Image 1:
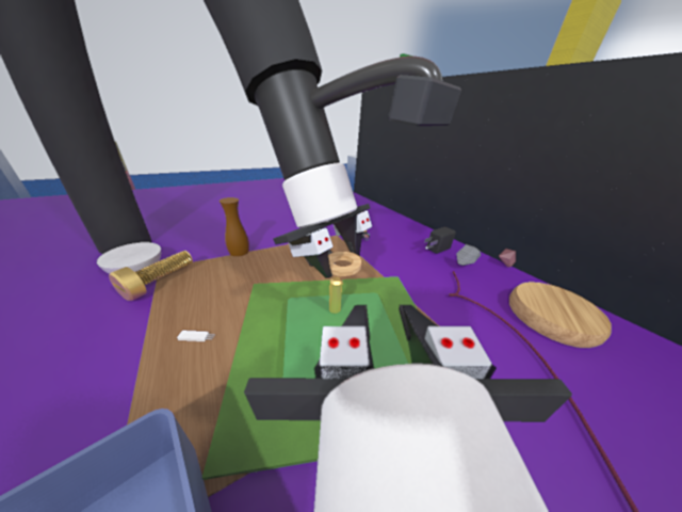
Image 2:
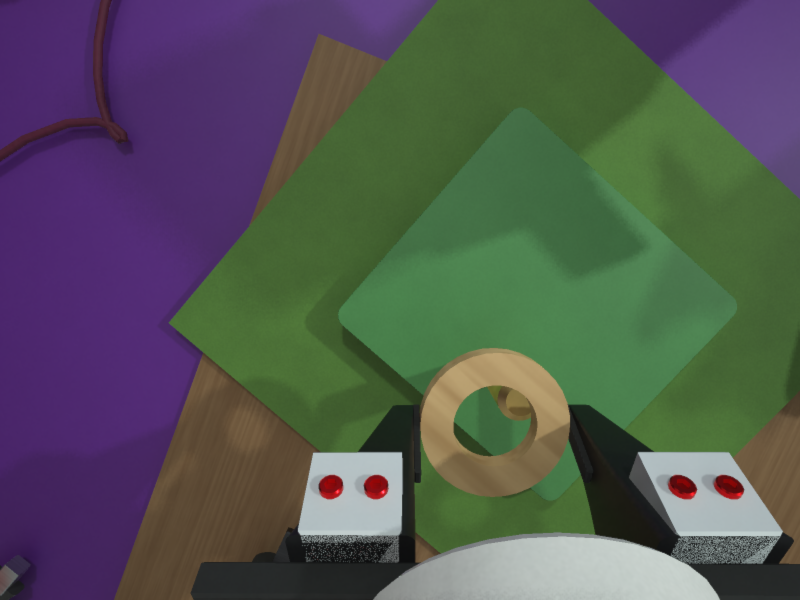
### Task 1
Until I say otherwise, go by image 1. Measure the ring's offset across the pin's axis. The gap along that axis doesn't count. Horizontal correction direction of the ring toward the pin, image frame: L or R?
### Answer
L
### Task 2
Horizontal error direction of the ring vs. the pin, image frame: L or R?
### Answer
R
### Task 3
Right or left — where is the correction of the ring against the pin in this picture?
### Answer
Left
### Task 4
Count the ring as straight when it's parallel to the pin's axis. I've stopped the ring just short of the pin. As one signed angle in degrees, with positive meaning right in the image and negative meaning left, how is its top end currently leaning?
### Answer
-2.5°
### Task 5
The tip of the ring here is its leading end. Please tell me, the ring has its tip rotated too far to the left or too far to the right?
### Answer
Too far to the right.
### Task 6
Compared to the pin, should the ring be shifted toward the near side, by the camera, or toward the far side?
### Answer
Toward the near side, 8.6 mm.
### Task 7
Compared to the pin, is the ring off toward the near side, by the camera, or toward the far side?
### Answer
Toward the far side, 8.6 mm.
